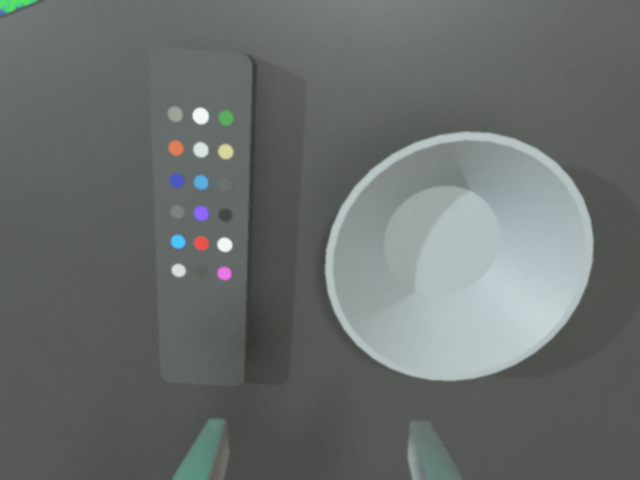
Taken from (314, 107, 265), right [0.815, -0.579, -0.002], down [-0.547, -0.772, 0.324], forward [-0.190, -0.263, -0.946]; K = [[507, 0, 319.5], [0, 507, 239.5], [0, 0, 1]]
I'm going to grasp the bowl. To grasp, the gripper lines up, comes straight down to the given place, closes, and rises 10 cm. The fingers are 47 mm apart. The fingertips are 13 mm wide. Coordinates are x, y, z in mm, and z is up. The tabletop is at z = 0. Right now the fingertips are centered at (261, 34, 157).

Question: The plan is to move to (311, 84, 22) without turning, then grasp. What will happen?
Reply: The fingers miss it, and close on air.

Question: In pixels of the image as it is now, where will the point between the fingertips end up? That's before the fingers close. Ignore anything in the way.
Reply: (343, 114)

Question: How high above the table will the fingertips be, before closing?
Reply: 22 mm

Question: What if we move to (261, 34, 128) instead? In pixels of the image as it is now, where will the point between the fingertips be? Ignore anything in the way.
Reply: (318, 372)

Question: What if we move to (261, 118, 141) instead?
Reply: (121, 162)
